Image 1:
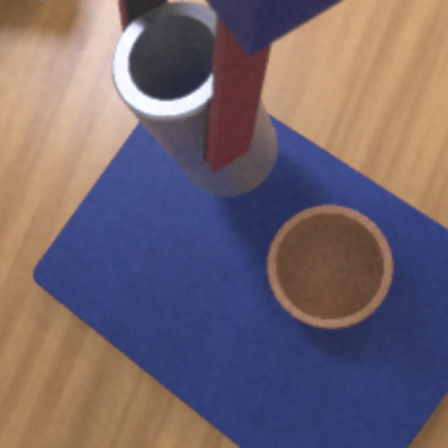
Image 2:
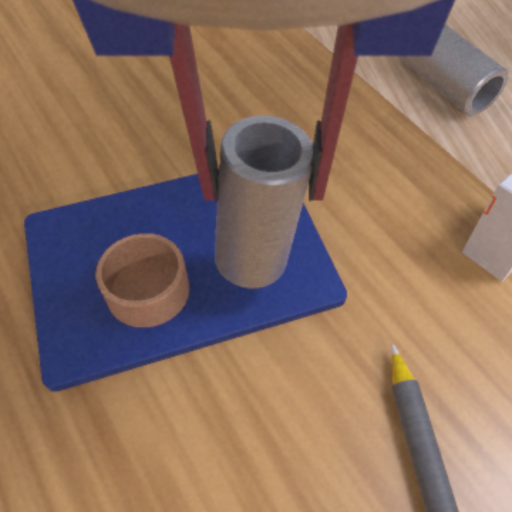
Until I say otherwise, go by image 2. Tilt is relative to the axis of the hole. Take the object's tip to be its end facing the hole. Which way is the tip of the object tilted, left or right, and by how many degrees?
Left, 5.9 degrees
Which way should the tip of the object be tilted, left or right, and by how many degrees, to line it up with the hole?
Right, 5.9 degrees
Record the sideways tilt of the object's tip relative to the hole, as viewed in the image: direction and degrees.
Left, 5.9°
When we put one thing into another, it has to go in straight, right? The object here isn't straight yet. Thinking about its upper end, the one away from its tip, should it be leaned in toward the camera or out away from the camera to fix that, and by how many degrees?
Out away from the camera, 2.2 degrees.
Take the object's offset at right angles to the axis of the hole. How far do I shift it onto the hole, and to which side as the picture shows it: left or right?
39.1 mm to the left
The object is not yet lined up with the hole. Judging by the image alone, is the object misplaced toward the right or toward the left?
Toward the right
